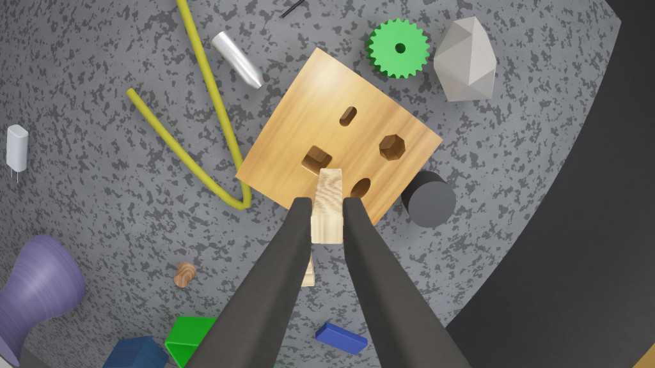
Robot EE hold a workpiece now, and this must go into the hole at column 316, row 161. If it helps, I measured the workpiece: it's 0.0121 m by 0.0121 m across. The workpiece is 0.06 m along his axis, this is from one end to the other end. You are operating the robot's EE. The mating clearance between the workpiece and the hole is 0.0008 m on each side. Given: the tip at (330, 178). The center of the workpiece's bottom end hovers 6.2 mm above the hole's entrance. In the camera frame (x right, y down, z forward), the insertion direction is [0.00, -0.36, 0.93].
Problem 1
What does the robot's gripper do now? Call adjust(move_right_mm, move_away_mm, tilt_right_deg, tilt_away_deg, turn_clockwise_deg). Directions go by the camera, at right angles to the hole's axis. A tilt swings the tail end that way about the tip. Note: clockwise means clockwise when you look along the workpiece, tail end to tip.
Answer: adjust(-8.4, -8.2, 2, 1, 34)
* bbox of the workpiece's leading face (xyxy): [319, 168, 341, 188]
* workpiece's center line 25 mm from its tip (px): (329, 195)
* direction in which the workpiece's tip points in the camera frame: [0.03, -0.34, 0.94]
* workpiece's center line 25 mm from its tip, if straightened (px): (331, 196)
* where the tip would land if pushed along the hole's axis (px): (330, 175)
